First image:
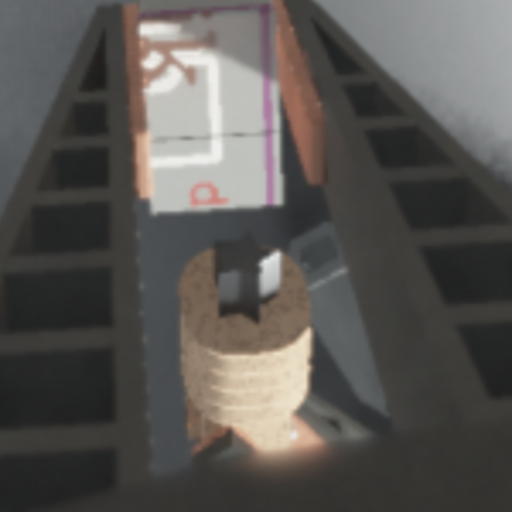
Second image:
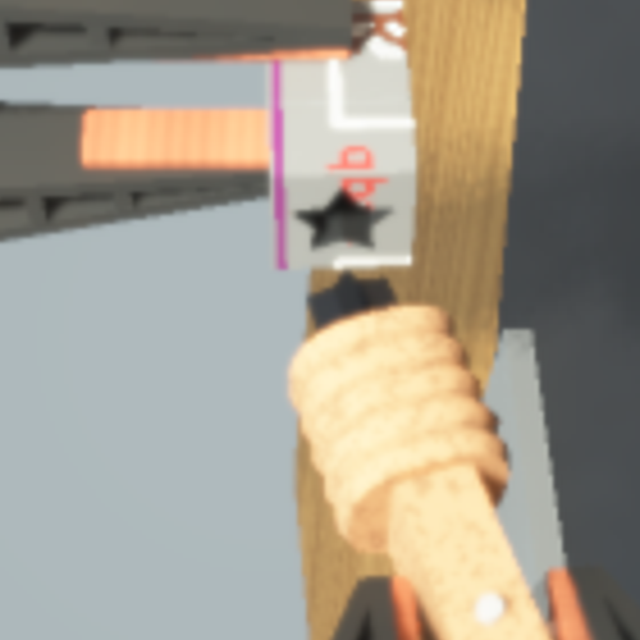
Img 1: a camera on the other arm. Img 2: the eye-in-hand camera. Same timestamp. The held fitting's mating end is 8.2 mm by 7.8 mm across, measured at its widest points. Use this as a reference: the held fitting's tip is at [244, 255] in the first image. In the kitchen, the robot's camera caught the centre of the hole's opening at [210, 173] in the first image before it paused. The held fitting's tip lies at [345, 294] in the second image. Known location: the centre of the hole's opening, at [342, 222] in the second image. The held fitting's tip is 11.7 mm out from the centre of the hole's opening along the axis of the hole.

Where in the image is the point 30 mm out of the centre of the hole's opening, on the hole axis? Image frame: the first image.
[220, 379]

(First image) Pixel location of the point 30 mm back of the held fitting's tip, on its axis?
[243, 401]

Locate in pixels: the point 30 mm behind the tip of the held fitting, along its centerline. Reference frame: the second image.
[452, 566]

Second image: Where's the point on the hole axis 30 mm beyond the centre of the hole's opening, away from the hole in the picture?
[356, 481]

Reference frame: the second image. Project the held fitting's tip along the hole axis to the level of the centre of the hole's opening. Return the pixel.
[340, 199]

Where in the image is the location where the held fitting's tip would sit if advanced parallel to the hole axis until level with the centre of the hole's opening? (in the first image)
[241, 172]

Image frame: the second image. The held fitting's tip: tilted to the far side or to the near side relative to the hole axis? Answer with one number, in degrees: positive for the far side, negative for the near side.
-1

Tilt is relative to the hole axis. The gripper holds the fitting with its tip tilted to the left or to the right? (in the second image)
The tip is tilted to the left.

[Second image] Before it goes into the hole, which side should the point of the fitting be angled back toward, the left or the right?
It should be angled back toward the right.

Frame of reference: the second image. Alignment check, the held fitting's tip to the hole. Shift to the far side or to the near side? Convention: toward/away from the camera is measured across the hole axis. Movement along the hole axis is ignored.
Far side

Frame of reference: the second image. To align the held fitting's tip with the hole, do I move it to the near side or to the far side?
Far side
